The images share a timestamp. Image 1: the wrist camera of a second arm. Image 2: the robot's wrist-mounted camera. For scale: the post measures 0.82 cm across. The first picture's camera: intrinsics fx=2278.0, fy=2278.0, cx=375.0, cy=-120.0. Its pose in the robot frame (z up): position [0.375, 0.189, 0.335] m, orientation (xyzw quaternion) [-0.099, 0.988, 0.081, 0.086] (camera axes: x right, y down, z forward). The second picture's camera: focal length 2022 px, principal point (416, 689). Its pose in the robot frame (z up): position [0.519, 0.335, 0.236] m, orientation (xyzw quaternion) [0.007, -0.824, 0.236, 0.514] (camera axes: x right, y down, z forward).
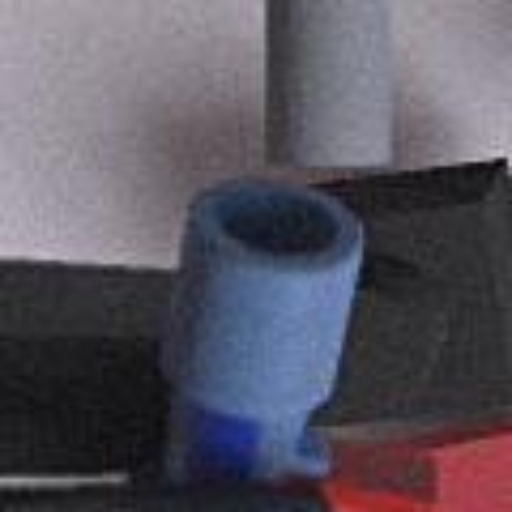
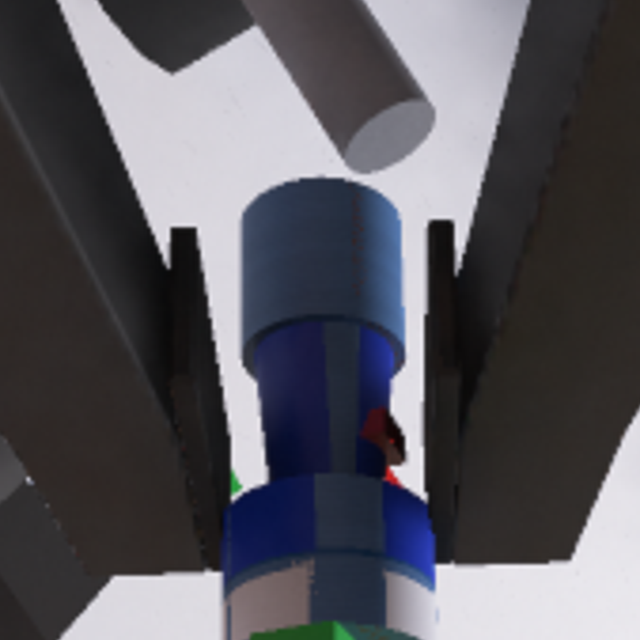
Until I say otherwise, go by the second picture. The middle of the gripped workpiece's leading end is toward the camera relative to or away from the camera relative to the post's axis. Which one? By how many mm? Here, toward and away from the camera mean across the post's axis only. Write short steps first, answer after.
The second picture: leading end at (320, 222), post at (390, 137)
The first picture: leading end at (276, 221), post at (327, 162)
Let g be the gap along the axis, d the offset away from the second picture's camera, and s the offset to the right in the second picture
s ≈ -8.0 mm
In the second picture it looks 2.2 mm out along the axis: 0.88 g + 0.48 d + 0.01 s = 2.2
In the first picture it looks -3.5 mm across the axis (right is positive): 1.0 d + 0.01 s = -3.5
Solving: g = 4.5 mm, d = -3.4 mm
=> Toward, 3.4 mm
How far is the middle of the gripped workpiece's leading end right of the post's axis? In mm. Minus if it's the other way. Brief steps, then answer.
Leading end at (320, 222), post at (390, 137)
Gap along the axis ≈ 4.6 mm
Pushed straight on, it lands at (292, 176)
Its miss has a component of 103.9 px left
Scale that way ≈ 12.98 px/mm
Offset = 103.9 / 12.98 = 8.0 mm
=> -8.0
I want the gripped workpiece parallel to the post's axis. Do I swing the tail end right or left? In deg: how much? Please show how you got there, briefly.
Leading end at (320, 222)
30 mm back along its center line: (328, 581)
If it were straight, that would be at (518, 540)
The difference has a component of 177.7 px left
At about 13.92 px/mm, that's 177.7 / 13.92 = 12.8 mm
Its tail end leans asin(12.8 / 30) = 25° that way, so its leading end points right
=> Right, 25°
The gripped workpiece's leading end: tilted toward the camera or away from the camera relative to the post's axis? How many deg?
Away, 11°
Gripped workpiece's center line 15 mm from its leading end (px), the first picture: (239, 402)
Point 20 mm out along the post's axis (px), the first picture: (327, 474)
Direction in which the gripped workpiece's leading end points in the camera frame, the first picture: [0.19, -0.91, -0.37]
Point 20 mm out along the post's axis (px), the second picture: (519, 338)
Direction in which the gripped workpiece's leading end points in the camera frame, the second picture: [-0.04, -0.93, 0.36]
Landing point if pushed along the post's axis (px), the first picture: (276, 154)
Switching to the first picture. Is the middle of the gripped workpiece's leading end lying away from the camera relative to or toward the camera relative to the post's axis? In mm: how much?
Away, 8.0 mm
